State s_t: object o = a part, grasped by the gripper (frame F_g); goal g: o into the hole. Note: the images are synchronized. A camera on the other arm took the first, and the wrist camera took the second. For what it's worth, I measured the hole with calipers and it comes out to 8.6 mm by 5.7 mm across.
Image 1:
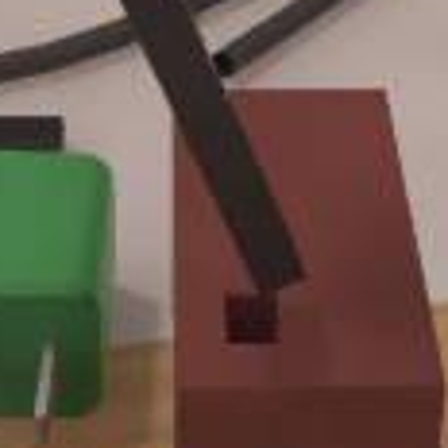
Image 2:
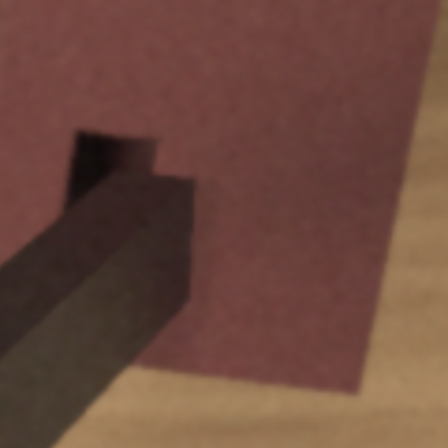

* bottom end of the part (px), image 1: (276, 266)
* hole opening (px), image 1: (253, 317)
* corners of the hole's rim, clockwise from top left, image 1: (225, 293), (276, 293), (281, 341), (228, 341)
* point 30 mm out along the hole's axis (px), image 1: (259, 79)
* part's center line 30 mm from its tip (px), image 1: (170, 38)
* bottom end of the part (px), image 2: (152, 235)
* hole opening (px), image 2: (107, 196)
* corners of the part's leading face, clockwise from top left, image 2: (115, 170), (195, 178), (190, 300), (111, 290)
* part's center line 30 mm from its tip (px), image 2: (15, 365)
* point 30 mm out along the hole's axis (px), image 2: (158, 353)
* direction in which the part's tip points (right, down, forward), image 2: [0.37, -0.22, 0.90]
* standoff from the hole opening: 6.9 mm
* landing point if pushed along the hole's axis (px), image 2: (141, 203)
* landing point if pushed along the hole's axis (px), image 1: (274, 317)
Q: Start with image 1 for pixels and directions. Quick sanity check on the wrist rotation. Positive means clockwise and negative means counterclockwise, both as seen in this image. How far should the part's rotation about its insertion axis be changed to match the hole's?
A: 8°
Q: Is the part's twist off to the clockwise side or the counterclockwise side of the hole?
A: counterclockwise
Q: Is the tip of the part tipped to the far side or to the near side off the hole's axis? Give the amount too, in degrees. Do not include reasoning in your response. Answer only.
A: far side, 2°
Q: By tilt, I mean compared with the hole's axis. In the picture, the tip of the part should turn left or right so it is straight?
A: left
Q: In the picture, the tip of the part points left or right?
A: right
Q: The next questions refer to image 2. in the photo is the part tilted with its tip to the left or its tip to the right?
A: right
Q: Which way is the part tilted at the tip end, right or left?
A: Right
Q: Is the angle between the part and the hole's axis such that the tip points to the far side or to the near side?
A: far side
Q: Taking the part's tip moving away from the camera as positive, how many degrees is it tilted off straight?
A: 11°
